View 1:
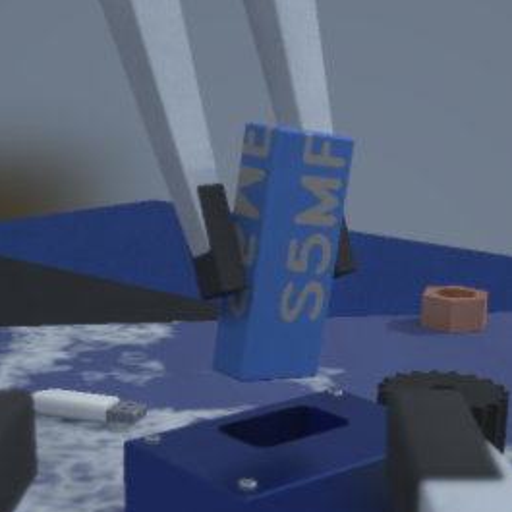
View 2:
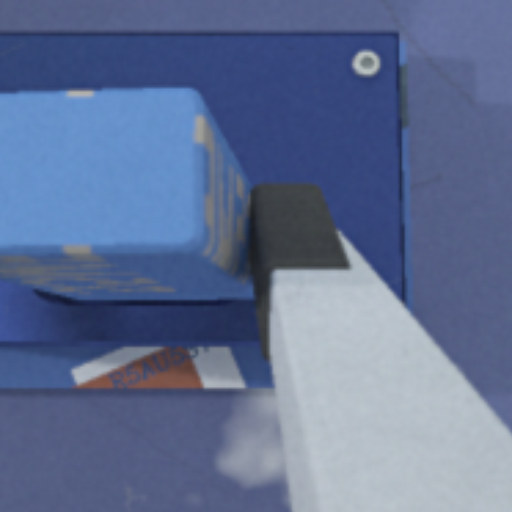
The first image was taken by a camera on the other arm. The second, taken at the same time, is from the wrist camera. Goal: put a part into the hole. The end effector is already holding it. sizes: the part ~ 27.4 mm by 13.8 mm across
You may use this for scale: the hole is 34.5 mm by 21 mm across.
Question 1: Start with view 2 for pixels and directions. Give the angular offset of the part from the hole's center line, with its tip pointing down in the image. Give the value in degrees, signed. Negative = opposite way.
+1.8
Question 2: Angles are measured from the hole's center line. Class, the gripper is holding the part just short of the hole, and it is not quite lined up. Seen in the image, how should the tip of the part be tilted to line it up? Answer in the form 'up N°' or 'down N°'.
up 1.8°
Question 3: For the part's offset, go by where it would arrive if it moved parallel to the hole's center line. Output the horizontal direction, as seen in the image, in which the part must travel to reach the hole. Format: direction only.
left
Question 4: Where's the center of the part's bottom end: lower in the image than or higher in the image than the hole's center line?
Lower
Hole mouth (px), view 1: (284, 425)
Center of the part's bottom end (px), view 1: (264, 373)
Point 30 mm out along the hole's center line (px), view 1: (287, 318)
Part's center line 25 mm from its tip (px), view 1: (278, 281)
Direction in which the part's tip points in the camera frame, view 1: [-0.15, 0.96, 0.23]
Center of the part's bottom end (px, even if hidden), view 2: (167, 250)
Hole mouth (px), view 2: (140, 236)
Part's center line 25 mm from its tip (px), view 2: (132, 228)
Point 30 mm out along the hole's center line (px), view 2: (127, 216)
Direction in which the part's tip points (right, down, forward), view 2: [0.14, 0.17, 0.98]
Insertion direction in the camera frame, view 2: [0.00, 0.14, 0.99]
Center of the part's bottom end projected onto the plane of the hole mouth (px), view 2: (170, 257)
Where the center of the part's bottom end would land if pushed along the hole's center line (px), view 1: (263, 425)
